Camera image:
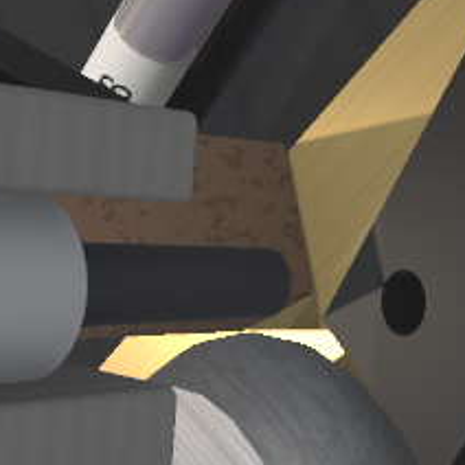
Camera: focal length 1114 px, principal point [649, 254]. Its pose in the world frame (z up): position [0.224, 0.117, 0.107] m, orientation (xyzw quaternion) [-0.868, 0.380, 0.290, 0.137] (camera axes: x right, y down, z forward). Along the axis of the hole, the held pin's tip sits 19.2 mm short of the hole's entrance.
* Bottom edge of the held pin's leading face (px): [269, 313]
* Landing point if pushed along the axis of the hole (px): [407, 282]
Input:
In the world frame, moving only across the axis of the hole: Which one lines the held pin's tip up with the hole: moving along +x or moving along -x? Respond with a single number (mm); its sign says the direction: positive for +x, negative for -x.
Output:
-2.4
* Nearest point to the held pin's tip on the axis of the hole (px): [264, 305]
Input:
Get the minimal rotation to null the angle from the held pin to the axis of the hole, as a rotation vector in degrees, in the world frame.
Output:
[-7, -6, 0]
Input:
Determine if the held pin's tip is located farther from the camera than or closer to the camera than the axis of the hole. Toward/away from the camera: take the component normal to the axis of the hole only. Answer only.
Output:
Closer
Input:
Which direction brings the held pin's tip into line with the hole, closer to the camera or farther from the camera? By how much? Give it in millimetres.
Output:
0.8 mm farther
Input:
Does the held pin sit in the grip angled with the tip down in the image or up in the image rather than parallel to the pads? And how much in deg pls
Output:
0°
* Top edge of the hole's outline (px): [403, 269]
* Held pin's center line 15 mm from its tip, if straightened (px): [133, 282]
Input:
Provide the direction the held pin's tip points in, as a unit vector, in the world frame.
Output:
[-0.10, 0.12, -0.99]
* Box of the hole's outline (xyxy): [381, 269, 425, 336]
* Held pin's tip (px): [268, 282]
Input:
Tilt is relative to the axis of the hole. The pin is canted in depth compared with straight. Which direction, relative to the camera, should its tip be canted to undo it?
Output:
Toward the camera
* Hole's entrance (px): [403, 302]
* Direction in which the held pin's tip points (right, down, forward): [0.48, 0.01, 0.88]
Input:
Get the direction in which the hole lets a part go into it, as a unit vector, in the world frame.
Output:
[0.00, 0.00, -1.00]
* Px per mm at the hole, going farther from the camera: 5.4
